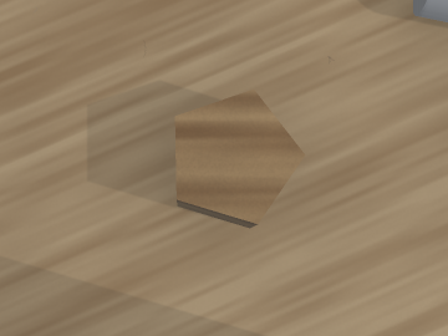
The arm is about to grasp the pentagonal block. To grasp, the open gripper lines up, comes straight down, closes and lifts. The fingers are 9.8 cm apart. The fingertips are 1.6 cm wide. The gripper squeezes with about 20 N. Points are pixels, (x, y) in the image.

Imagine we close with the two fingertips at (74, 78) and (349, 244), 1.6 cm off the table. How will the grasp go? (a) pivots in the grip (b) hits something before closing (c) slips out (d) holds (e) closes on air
d
